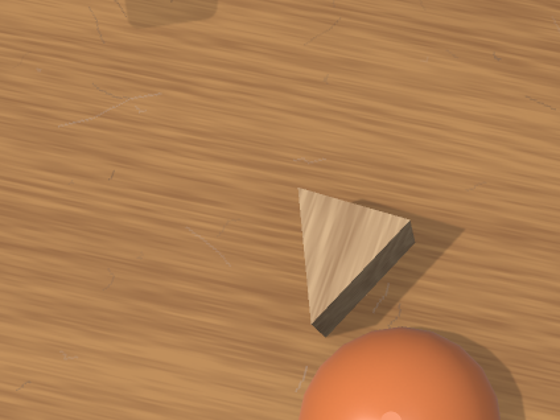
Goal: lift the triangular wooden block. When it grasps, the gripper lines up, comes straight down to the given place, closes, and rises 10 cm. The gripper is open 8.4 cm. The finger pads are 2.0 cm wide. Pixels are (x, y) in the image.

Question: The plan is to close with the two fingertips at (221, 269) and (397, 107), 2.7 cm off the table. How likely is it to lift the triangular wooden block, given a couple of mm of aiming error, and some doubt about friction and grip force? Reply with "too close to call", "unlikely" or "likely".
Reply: too close to call
